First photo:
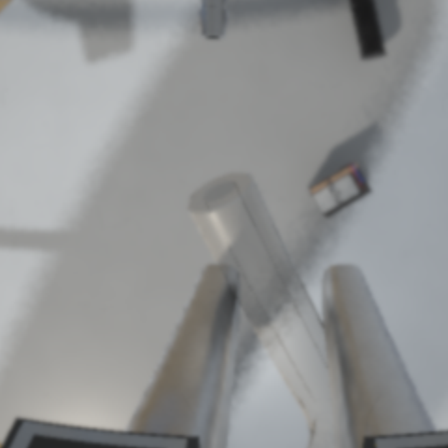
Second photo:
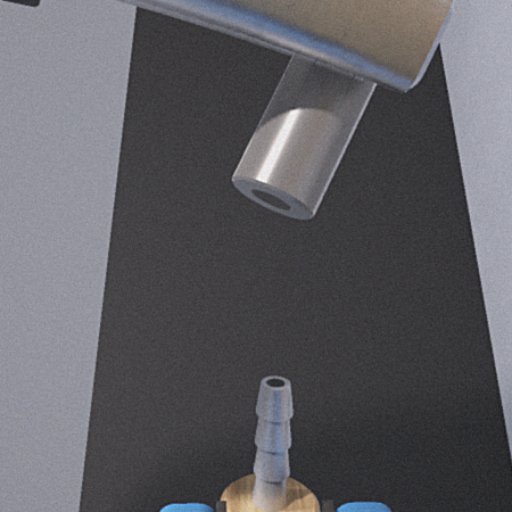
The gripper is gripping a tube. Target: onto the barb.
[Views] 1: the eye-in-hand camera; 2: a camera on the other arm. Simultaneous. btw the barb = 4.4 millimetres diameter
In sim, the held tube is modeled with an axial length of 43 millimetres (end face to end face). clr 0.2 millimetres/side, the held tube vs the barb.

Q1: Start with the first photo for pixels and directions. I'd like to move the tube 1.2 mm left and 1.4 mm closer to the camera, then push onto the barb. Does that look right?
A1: No. That move goes the wrong way. Swing the tube's tail end 24.3° left and 25.5° closer to the camera, pivoting on its leading end. Shift the tube 1.2 mm left and 1.4 mm farther from the camera. Then slide it straight on.
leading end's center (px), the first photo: (219, 191)
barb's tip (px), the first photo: (213, 37)
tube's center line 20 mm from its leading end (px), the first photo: (274, 299)
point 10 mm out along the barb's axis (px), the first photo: (211, 107)
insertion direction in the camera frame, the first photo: [0.00, -0.99, 0.16]
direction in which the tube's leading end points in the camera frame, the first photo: [-0.37, -0.88, -0.30]
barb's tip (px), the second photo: (275, 383)
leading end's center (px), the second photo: (271, 200)
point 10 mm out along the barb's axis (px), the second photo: (279, 302)
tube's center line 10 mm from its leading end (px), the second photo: (309, 120)
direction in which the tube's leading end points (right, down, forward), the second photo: [-0.44, 0.89, -0.12]
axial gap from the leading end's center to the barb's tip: 21.4 mm
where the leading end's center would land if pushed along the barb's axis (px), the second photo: (263, 377)
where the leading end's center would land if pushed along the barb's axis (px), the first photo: (221, 35)
